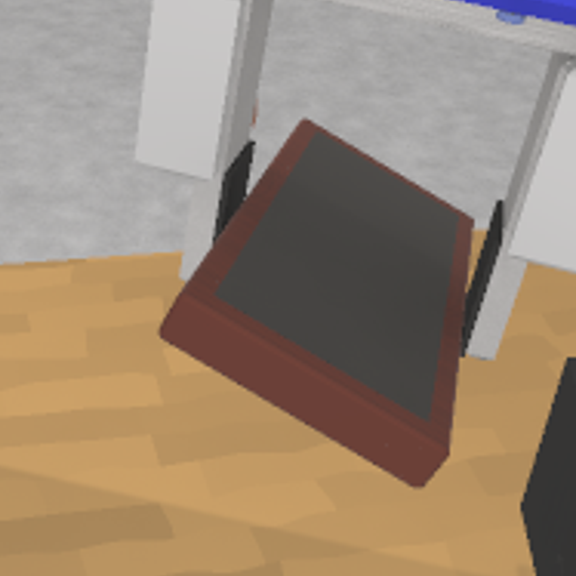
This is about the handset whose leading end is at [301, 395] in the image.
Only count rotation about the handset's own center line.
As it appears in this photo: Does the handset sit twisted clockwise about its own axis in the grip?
Yes

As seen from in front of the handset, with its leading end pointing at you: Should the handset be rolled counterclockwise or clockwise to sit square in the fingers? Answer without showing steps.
Counterclockwise
